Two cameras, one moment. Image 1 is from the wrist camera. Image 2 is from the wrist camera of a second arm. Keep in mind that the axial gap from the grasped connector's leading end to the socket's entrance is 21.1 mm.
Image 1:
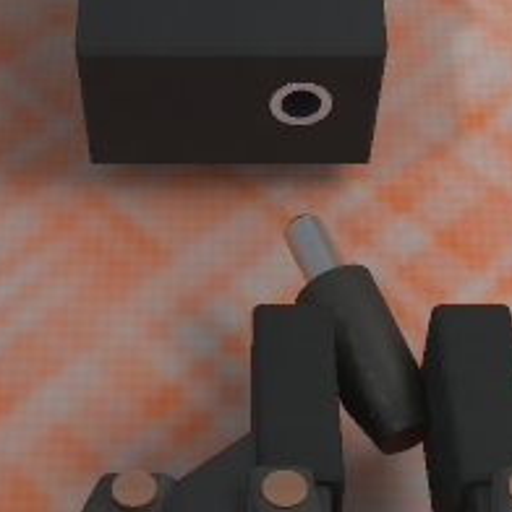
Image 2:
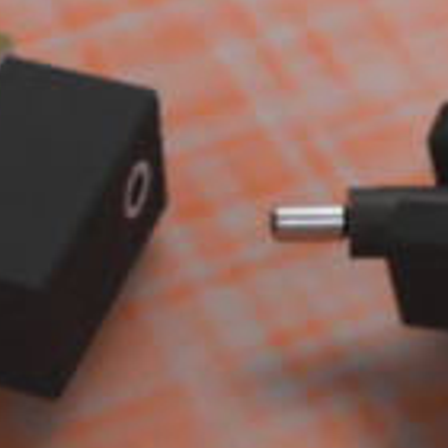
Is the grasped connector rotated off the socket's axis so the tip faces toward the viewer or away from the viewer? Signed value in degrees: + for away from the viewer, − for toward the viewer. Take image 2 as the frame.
-14
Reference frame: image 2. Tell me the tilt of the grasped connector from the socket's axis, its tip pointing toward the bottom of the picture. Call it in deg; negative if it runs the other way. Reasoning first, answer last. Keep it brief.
Tip at (271, 223)
10 mm back along its center line: (341, 222)
If it were straight, that would be at (337, 240)
The difference has a component of 17.7 px toward the top of the picture
At about 7.06 px/mm, that's 17.7 / 7.06 = 2.5 mm
Its rear end leans asin(2.5 / 10) = 14° that way, so its tip points toward the bottom of the picture
Final answer: 14
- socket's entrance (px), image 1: (300, 104)
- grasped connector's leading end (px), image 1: (300, 223)
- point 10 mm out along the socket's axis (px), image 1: (303, 160)
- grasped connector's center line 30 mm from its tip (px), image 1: (394, 415)
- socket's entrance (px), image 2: (136, 189)
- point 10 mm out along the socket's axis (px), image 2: (200, 205)
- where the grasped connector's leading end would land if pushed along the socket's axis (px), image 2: (134, 190)
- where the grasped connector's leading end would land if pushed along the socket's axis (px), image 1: (295, 101)
